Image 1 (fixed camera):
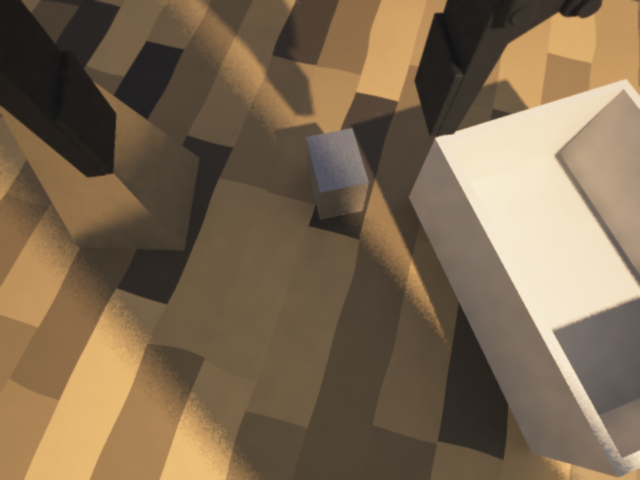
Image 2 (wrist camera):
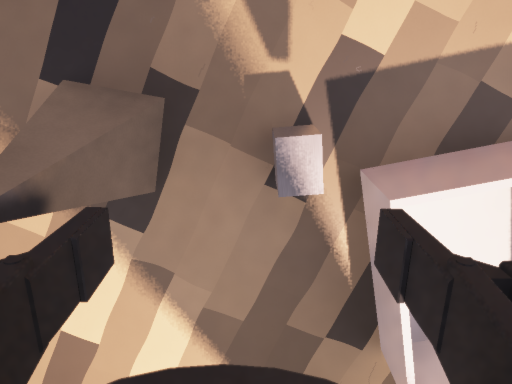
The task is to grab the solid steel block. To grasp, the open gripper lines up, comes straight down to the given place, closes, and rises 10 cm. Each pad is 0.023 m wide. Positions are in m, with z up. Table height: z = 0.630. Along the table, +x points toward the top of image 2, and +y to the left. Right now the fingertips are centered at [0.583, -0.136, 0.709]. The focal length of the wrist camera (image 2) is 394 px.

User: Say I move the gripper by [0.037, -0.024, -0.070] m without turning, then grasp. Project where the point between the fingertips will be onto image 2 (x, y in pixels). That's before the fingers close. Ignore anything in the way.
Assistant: [293, 114]

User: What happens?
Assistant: It's held firmly, and lifts cleanly.
